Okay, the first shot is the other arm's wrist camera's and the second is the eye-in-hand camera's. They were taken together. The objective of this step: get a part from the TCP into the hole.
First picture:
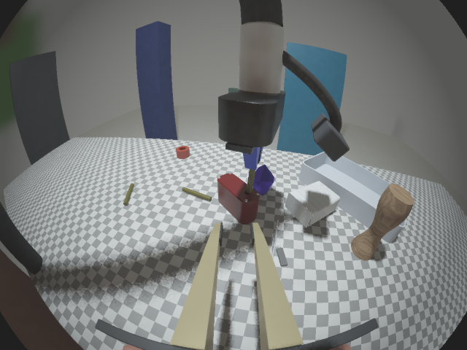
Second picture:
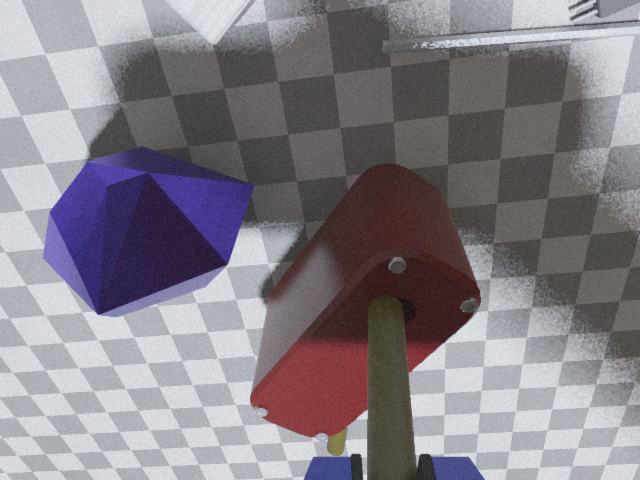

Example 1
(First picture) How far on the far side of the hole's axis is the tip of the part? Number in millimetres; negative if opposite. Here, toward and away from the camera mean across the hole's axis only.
+2.9
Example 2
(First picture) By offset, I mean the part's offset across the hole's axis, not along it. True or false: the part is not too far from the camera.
False
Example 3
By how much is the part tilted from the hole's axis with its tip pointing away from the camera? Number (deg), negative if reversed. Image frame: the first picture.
-3
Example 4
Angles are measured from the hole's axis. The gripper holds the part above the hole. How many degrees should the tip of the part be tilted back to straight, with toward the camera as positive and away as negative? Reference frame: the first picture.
-3°
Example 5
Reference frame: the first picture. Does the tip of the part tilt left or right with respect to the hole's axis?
Left
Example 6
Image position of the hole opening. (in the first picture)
(247, 192)
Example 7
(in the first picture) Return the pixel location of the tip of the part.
(249, 191)
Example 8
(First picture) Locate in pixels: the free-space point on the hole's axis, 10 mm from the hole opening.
(247, 187)
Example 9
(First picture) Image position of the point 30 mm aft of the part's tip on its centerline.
(251, 173)
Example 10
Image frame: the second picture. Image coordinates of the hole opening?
(398, 312)
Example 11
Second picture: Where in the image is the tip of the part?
(385, 307)
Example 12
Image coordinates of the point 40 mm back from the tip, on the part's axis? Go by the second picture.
(391, 463)
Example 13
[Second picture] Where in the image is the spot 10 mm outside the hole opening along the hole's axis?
(403, 342)
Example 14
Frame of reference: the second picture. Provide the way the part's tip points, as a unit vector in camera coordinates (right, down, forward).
[0.09, -0.54, 0.84]
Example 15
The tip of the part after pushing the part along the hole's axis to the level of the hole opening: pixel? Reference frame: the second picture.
(385, 306)
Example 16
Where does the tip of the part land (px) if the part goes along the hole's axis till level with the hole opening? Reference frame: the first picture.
(249, 191)
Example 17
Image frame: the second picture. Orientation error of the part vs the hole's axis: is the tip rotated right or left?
Right
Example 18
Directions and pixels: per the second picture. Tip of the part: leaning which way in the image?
Right
